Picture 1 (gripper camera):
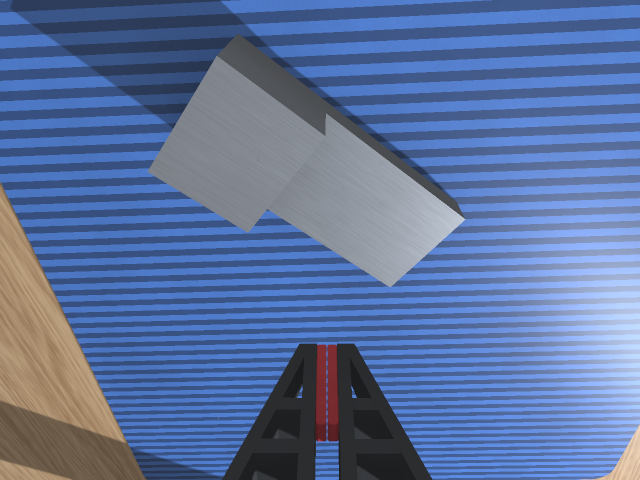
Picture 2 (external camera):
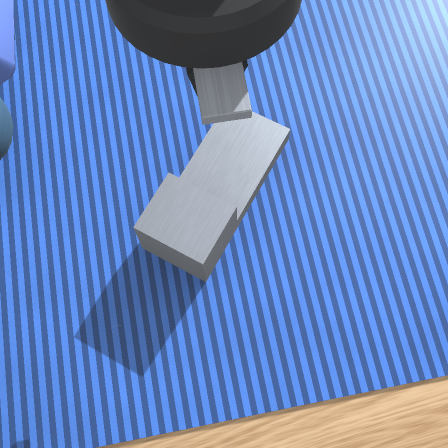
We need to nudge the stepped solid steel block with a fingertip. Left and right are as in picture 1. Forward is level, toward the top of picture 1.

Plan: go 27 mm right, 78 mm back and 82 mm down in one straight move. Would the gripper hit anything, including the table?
No
